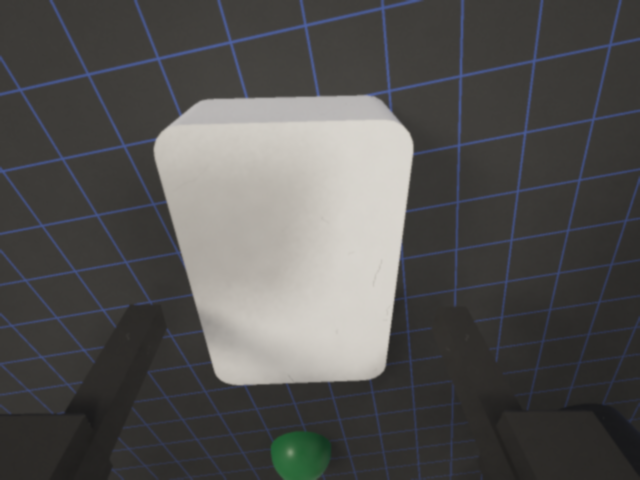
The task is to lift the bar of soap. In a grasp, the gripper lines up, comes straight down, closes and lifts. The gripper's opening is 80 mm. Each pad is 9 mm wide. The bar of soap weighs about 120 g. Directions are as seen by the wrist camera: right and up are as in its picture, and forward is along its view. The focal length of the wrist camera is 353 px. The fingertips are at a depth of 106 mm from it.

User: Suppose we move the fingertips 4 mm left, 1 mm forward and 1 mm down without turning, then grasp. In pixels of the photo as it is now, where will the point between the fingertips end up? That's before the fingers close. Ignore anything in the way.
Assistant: (287, 316)

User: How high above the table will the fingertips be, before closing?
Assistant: 30 mm

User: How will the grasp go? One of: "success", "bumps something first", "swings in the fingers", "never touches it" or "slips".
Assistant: never touches it

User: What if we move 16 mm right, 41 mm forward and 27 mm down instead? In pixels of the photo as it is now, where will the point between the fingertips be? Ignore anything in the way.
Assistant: (344, 357)

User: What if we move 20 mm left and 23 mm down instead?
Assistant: (235, 388)

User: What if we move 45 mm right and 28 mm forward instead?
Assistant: (423, 297)

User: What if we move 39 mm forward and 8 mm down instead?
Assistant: (306, 313)
